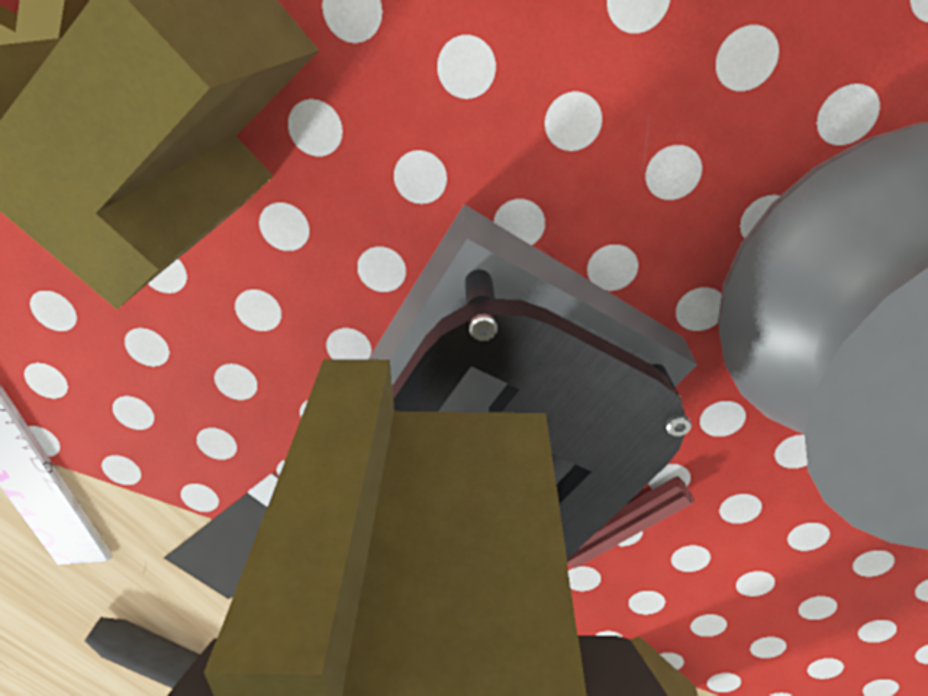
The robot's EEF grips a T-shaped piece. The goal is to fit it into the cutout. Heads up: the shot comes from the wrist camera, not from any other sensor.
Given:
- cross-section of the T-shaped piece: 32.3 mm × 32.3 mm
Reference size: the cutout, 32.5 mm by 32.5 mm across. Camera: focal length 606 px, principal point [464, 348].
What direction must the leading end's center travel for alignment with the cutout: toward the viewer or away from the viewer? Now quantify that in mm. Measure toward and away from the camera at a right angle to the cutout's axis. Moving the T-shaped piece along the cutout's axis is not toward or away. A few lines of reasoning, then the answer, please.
Leading end at [439, 444], cutout at [500, 463]
Gap along the axis ≈ 11.1 mm
Pushed straight in, it lands at [439, 400]
Its miss has a component of 66.2 px toward the viewer
Scale that way ≈ 4.19 px/mm
Offset = 66.2 / 4.19 = 15.8 mm
So: Away, 15.8 mm

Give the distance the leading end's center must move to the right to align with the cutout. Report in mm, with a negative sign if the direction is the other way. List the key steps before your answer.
Leading end at [439, 444], cutout at [500, 463]
Gap along the axis ≈ 11.1 mm
Pushed straight in, it lands at [439, 400]
Its miss has a component of 57.2 px to the left
Scale that way ≈ 5.58 px/mm
Offset = 57.2 / 5.58 = 10.3 mm
So: 10.3

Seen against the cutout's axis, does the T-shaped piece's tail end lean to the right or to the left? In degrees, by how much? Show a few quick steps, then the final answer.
Leading end at [439, 444]
30 mm back along its center line: [425, 622]
If it were straight, that would be at [437, 624]
The difference has a component of 12.2 px to the left
At about 8.66 px/mm, that's 12.2 / 8.66 = 1.4 mm
Its tail end leans asin(1.4 / 30) = 3° that way, so its leading end points to the right
So: Left, 3 degrees

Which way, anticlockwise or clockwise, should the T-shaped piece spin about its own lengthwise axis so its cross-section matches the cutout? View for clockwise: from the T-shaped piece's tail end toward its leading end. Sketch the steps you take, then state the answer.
Across its leading end, its midline runs from [336, 443] to [542, 446]
Matched to the cutout, that would run from [345, 402] to [525, 484]
So it's rolled about 31° anticlockwise
So: Clockwise

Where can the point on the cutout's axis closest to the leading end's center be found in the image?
[505, 509]

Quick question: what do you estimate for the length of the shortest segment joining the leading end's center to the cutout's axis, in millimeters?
18.8 mm
